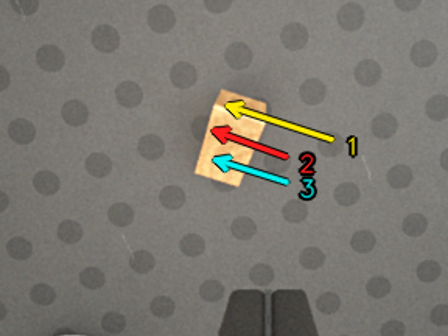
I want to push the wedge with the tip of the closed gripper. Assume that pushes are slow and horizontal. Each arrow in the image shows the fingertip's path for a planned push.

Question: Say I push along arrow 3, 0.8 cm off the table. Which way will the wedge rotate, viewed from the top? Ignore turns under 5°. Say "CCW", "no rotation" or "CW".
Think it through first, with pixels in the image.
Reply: The push goes from [286, 182] to [215, 159].
In the image, it goes mostly left.
The center of mass is at [232, 132].
The push's line passes below the center of mass.
Pushing left, below the center of mass, turns it clockwise.
Answer: CW
